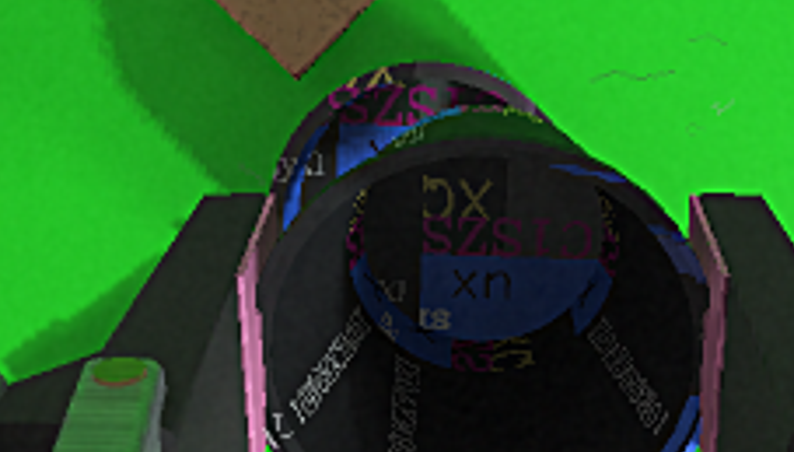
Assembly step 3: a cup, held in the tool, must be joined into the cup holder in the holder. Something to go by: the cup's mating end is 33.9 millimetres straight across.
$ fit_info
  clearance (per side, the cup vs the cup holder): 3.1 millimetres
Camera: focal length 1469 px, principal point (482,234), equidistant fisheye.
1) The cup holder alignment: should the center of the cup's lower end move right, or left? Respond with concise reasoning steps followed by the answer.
Leading end at (482,228), cup holder at (426,223)
Gap along the axis ≈ 9.2 mm
Pushed straight in, it lands at (483,221)
Its miss has a component of 56.8 px right
Scale that way ≈ 7.23 px/mm
Offset = 56.8 / 7.23 = 7.9 mm
So: Left

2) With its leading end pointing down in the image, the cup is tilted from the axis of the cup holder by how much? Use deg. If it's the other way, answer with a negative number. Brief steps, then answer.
Leading end at (482,228)
30 mm back along its center line: (482,321)
If it were straight, that would be at (481,257)
The difference has a component of 65.7 px down in the image
At about 8.81 px/mm, that's 65.7 / 8.81 = 7.5 mm
Its rear end leans asin(7.5 / 30) = 14° that way, so its leading end points up in the image
So: -14
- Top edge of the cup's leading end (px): (482,104)
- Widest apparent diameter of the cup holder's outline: 288 px
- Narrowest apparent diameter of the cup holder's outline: 284 px
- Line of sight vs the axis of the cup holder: 7 degrees
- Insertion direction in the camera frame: [0.01, -0.11, 0.99]
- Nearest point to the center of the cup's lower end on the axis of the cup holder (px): (423,230)
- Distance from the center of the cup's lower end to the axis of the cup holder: 7.9 mm
